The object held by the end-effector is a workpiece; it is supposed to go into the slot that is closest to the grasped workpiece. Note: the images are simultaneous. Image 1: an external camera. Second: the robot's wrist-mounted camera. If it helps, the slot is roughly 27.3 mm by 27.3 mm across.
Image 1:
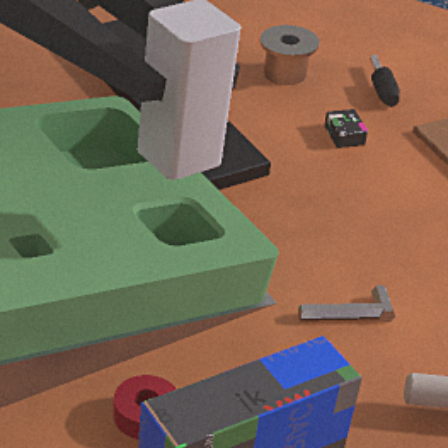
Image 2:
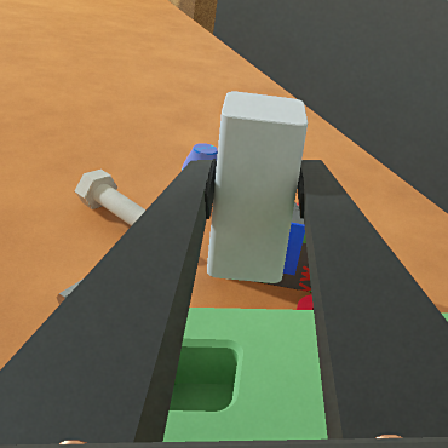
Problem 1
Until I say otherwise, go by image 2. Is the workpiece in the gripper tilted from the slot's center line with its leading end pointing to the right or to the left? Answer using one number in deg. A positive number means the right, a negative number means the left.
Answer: -7
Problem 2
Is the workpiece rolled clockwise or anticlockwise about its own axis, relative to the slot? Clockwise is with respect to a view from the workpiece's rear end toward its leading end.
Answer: anticlockwise
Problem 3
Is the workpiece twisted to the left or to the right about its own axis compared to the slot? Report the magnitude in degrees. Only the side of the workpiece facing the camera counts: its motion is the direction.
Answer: right, 3 degrees
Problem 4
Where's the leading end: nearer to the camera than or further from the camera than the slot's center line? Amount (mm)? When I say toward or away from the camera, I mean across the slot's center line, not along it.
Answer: further, 8.9 mm
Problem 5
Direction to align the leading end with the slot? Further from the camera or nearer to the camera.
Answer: nearer
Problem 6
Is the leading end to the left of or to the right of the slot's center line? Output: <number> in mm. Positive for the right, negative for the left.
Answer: 18.8
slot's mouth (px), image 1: (178, 220)
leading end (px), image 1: (179, 156)
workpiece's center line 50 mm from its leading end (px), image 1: (193, 28)
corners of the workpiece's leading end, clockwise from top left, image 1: (133, 148), (187, 132), (224, 165), (170, 182)
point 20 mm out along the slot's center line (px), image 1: (189, 177)
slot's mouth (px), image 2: (195, 372)
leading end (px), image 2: (245, 258)
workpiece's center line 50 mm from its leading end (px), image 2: (264, 116)
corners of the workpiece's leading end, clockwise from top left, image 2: (213, 235), (280, 242), (282, 284), (205, 277)
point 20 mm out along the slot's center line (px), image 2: (191, 326)
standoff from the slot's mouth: 38.2 mm
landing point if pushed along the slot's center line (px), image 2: (247, 347)
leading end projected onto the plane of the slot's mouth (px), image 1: (158, 243)
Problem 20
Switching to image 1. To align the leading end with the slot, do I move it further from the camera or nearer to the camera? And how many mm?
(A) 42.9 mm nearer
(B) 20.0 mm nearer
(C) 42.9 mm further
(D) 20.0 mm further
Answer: D
